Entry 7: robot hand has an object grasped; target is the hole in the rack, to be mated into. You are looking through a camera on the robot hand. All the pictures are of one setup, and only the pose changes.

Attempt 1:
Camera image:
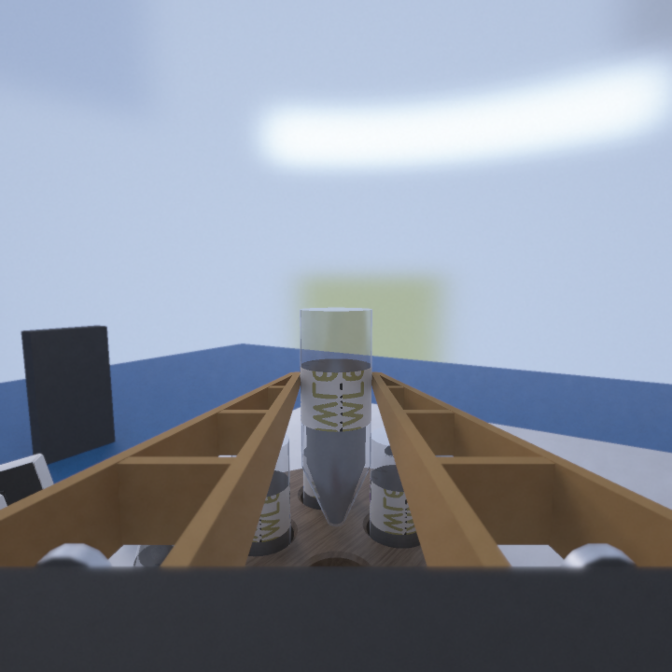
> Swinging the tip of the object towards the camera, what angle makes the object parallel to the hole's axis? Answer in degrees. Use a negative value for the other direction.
0
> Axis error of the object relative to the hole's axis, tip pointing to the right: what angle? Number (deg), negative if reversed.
0
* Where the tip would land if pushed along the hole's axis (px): [336, 579]
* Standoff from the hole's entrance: 26.3 mm

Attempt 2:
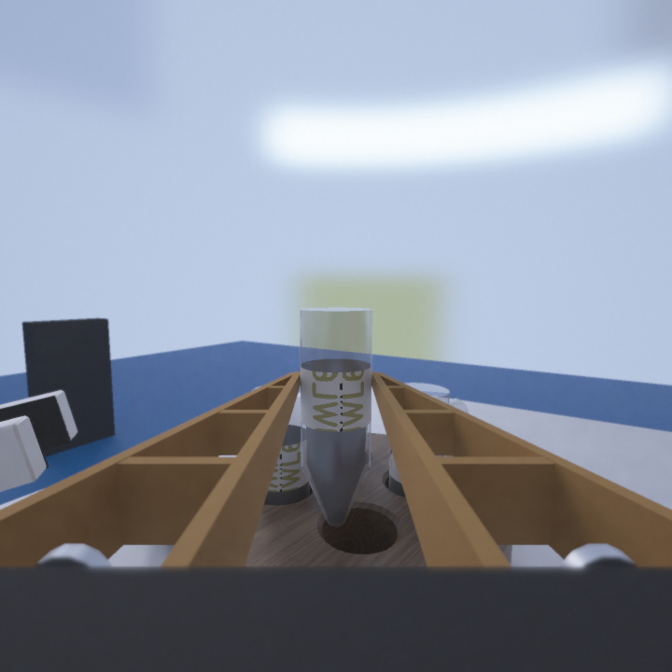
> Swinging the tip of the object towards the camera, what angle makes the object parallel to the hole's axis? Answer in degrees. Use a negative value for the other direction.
0
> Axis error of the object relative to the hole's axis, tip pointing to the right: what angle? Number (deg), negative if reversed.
1
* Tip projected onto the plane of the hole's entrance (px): [335, 525]
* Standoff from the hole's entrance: 1.8 mm

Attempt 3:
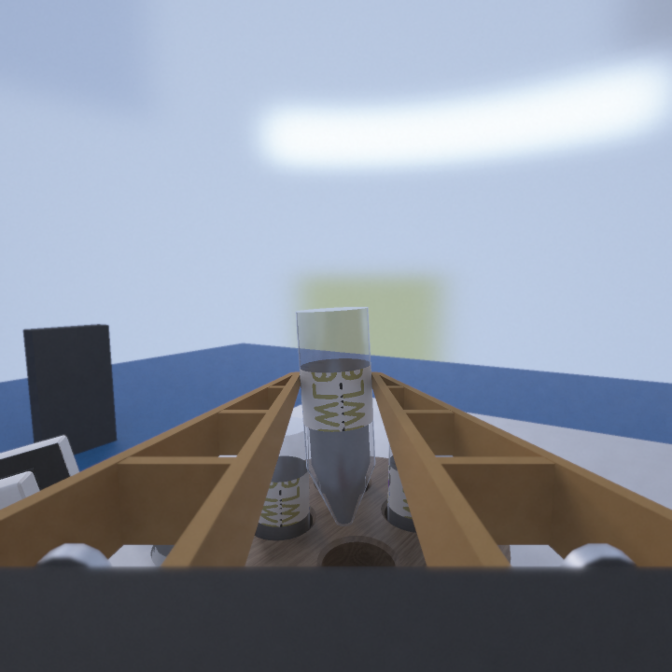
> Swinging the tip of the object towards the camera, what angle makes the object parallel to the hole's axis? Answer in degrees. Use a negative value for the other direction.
0
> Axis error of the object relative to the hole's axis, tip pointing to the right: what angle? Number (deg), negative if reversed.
3
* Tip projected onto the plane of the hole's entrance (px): [344, 563]
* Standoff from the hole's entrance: 19.2 mm

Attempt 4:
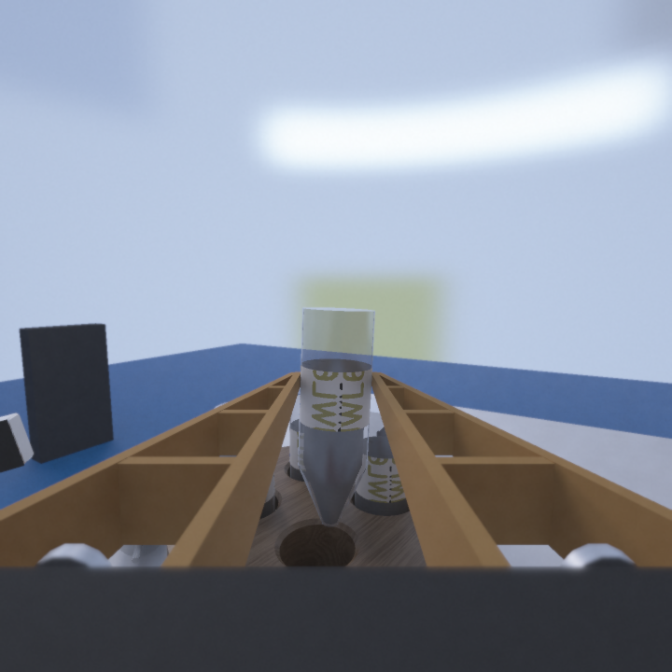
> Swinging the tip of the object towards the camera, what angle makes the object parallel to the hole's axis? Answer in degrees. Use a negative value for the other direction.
0
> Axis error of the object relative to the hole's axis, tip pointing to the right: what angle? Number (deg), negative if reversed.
-2
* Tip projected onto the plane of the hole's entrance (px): [330, 543]
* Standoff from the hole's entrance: 9.7 mm

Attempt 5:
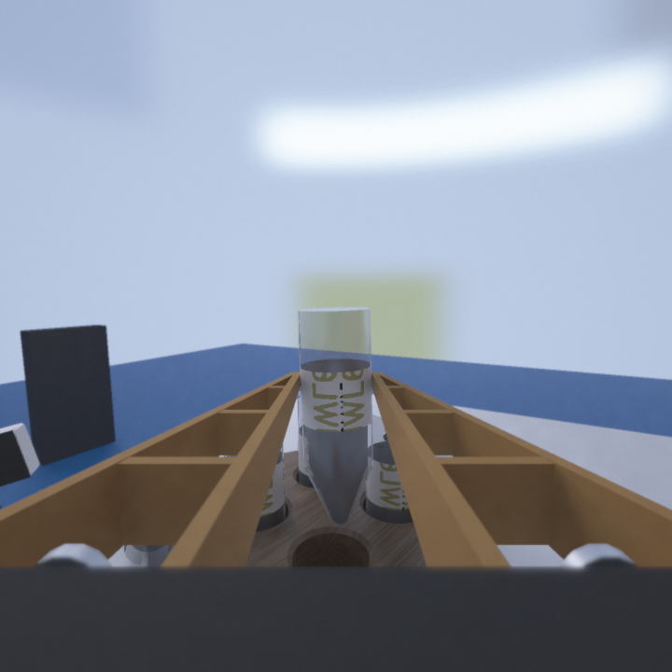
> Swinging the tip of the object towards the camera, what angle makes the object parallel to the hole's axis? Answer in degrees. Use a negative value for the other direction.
0
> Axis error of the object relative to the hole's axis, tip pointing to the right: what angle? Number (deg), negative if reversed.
1
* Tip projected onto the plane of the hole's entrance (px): [340, 546]
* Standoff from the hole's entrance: 11.2 mm

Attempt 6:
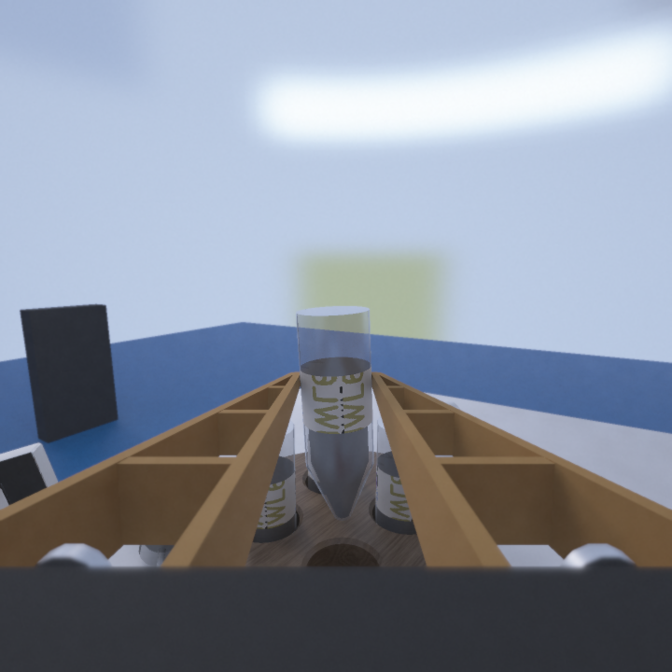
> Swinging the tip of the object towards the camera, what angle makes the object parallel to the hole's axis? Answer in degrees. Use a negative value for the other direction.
1
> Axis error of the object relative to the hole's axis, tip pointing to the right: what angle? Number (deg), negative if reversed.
3
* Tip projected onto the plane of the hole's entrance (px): [342, 555]
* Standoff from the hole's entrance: 19.7 mm

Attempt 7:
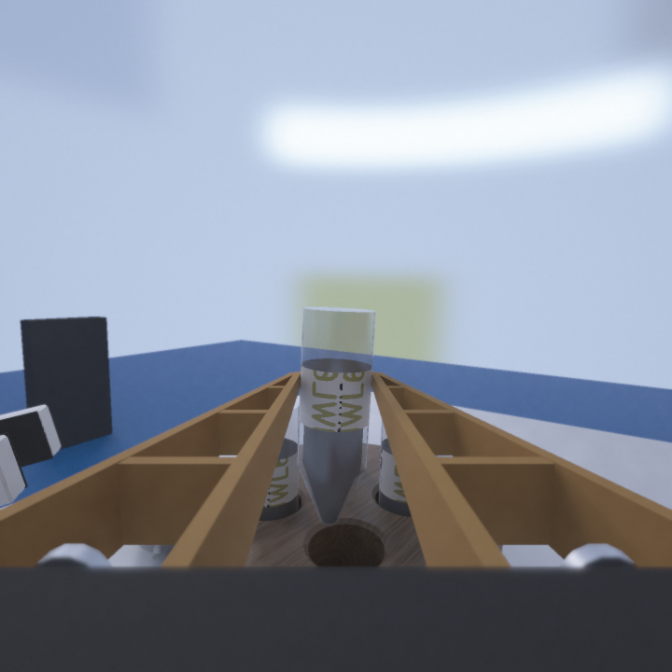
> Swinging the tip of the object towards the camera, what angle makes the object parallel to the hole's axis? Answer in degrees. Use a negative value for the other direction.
0
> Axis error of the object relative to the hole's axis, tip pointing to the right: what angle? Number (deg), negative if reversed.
-1
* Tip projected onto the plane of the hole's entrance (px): [328, 538]
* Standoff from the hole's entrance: 8.0 mm

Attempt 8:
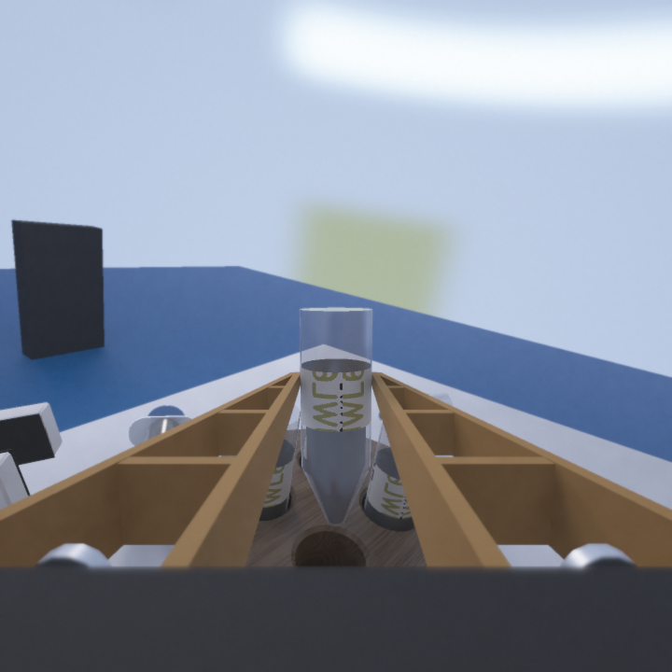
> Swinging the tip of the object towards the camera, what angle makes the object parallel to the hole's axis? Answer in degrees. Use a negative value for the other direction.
-8
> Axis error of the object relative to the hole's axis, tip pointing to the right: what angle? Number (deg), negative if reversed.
10
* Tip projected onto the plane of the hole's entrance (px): [328, 561]
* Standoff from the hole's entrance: 21.0 mm
